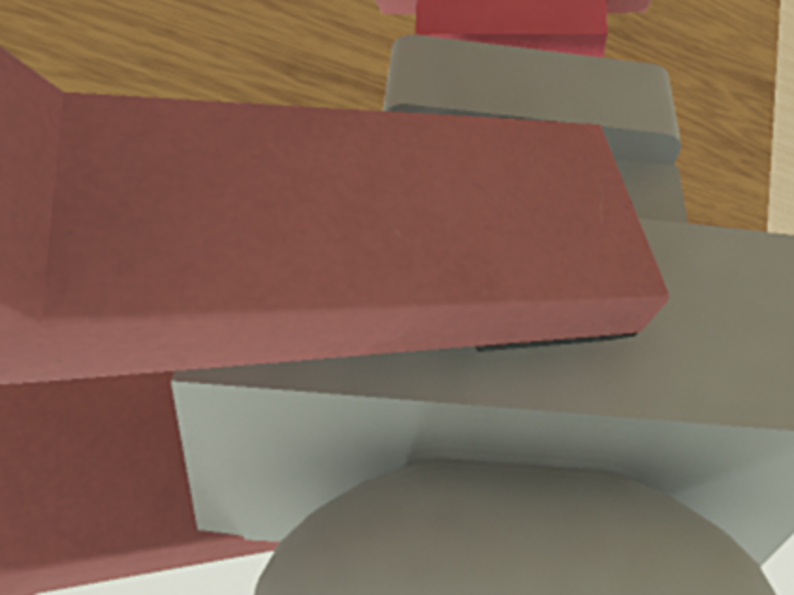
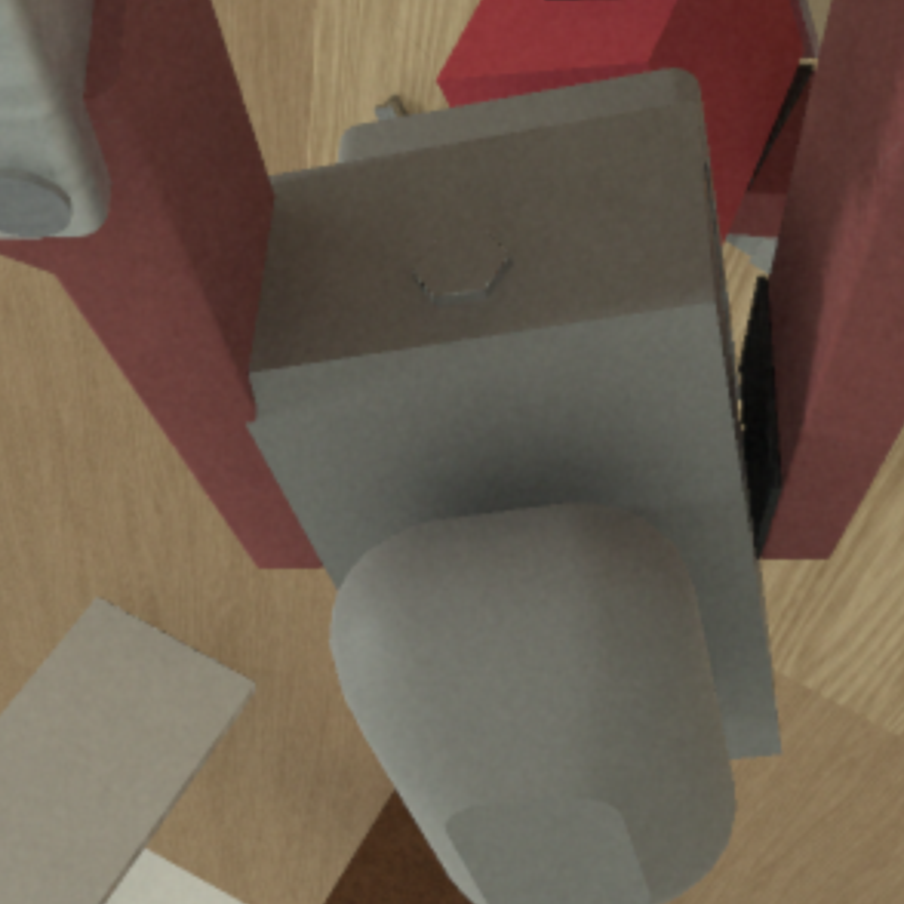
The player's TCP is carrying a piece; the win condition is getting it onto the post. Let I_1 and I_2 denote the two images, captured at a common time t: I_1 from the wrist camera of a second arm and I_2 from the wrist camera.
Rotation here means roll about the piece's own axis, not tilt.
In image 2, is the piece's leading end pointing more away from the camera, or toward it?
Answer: away

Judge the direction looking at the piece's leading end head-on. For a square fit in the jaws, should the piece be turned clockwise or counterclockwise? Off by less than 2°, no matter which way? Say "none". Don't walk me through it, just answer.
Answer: counterclockwise

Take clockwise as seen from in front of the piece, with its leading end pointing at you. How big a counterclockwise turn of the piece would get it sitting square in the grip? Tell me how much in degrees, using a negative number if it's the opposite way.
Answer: 10
